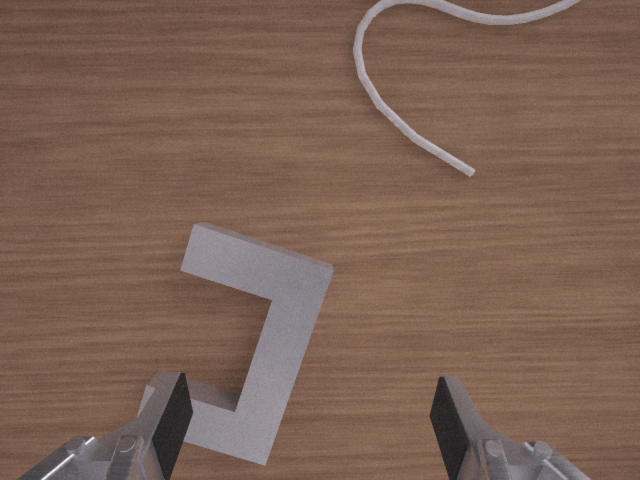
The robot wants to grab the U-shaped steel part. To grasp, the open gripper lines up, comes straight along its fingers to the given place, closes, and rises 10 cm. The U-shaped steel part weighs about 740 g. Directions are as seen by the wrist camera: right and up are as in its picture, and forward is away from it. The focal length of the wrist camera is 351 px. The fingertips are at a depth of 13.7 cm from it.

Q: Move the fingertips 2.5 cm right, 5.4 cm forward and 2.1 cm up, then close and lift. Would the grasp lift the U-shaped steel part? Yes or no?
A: No
